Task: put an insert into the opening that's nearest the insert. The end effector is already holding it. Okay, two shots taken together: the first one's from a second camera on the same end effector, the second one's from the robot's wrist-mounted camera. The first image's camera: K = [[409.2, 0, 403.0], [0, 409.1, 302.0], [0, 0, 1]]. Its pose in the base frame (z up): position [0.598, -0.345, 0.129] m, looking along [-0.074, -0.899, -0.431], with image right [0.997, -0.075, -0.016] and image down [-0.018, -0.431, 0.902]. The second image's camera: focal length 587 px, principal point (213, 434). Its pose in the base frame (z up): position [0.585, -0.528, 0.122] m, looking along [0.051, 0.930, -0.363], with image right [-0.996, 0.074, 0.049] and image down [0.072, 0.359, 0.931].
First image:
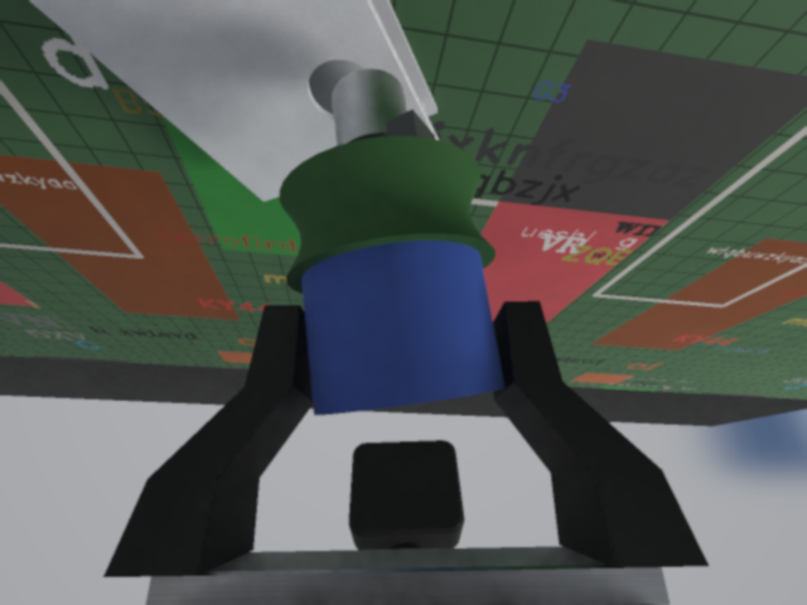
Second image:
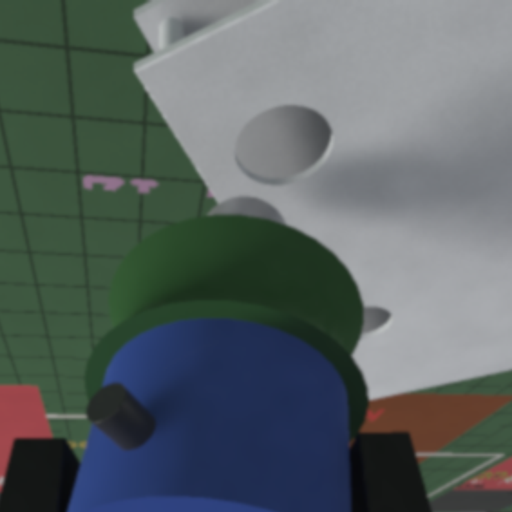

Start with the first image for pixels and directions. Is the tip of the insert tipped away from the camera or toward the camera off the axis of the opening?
toward
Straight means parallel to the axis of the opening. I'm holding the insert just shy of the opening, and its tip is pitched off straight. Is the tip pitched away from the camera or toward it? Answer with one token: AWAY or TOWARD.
TOWARD
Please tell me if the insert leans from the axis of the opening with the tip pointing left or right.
left
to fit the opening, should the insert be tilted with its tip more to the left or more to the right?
right
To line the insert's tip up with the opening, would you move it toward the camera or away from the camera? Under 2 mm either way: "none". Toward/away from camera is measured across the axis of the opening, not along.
away
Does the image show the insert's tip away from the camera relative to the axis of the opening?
no
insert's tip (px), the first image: (367, 95)
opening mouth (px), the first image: (343, 93)
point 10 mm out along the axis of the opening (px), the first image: (341, 116)
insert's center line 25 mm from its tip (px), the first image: (379, 179)
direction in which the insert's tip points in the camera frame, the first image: [-0.14, -0.97, 0.20]
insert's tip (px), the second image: (245, 233)
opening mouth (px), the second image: (283, 148)
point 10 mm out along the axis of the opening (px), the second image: (287, 183)
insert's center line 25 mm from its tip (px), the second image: (236, 309)
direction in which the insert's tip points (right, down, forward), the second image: [0.11, -0.81, 0.57]
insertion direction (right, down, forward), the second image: [-0.05, -0.93, 0.36]
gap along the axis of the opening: 14 mm
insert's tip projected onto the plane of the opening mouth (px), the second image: (241, 185)
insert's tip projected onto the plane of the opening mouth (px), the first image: (370, 61)
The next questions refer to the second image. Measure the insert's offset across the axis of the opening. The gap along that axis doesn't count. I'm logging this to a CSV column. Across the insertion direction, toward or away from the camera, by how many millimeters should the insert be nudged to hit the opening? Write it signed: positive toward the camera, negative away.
9
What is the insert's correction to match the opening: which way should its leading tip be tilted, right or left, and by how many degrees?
Left, 7 degrees
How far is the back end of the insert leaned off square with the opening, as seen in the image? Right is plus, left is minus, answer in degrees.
-7°
